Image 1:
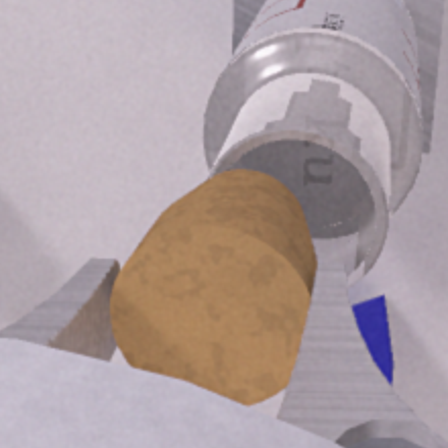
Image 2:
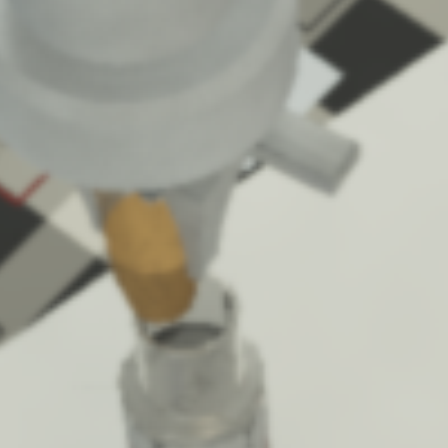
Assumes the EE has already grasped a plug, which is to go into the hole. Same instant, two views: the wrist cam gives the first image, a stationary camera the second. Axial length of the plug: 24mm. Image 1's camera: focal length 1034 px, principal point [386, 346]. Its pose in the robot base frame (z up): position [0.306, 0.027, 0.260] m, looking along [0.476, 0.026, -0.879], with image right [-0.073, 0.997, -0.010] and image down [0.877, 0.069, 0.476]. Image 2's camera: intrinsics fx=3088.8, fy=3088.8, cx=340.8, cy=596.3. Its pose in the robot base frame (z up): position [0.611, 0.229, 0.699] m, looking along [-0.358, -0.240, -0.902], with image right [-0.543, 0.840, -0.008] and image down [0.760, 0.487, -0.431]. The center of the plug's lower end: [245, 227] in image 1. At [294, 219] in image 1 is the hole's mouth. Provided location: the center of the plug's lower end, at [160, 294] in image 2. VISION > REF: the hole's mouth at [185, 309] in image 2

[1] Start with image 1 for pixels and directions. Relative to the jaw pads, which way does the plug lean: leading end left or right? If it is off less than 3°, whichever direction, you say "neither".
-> neither

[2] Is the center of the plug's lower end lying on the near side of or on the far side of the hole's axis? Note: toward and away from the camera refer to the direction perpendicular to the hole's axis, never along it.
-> far side

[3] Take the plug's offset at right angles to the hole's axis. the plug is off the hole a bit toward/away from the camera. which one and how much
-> away, 2.0 mm

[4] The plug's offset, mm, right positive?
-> -5.2 mm
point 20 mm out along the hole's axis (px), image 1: [277, 291]
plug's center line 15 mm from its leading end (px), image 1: [227, 281]
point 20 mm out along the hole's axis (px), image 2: [179, 258]
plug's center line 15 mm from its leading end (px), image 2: [156, 255]
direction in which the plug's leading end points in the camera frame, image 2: [0.01, 0.43, 0.90]
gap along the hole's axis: 2.1 mm
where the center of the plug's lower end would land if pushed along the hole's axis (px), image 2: [161, 299]
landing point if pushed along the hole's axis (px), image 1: [247, 221]

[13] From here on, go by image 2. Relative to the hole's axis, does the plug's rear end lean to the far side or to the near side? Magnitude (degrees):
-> 0°
